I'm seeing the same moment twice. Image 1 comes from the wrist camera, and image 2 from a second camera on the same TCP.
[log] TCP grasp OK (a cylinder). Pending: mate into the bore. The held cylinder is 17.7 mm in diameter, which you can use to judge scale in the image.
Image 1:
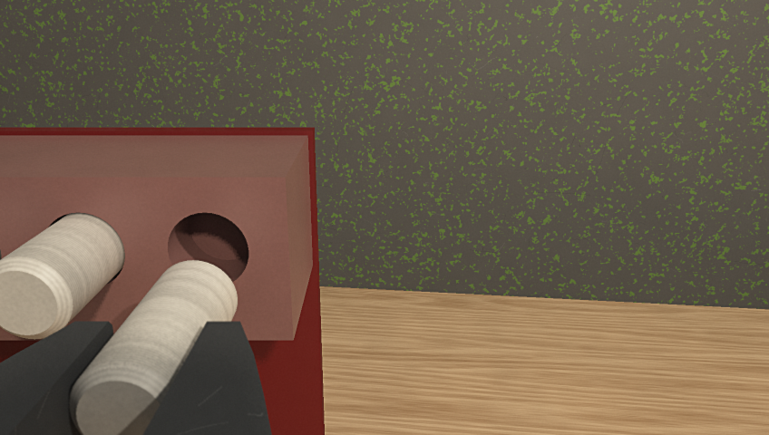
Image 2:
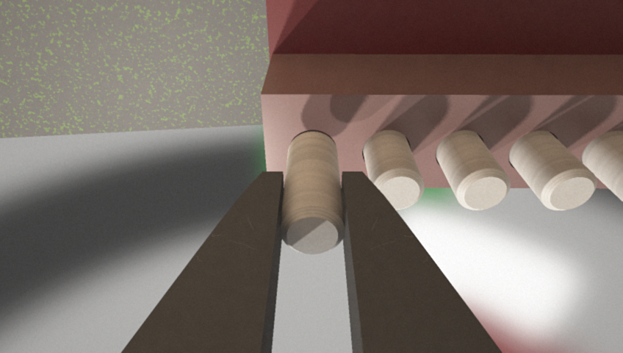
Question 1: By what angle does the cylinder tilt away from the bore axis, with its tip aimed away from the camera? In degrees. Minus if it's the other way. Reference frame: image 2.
0

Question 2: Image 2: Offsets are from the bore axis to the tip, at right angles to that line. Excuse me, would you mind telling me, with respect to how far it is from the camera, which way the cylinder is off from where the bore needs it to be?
Too near the camera

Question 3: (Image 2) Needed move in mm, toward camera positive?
-6.2 mm

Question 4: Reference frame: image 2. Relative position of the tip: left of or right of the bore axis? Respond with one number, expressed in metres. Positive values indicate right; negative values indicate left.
-0.0001
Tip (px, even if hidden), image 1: [199, 293]
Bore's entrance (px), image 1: [208, 251]
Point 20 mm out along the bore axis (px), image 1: [182, 287]
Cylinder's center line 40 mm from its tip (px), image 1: [131, 403]
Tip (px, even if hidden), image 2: [312, 150]
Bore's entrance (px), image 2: [312, 151]
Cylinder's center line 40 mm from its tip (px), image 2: [312, 225]
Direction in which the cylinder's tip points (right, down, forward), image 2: [0.00, -0.57, 0.82]
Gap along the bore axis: 0.0099 m
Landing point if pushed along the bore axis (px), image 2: [312, 137]
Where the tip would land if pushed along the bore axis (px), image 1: [210, 275]
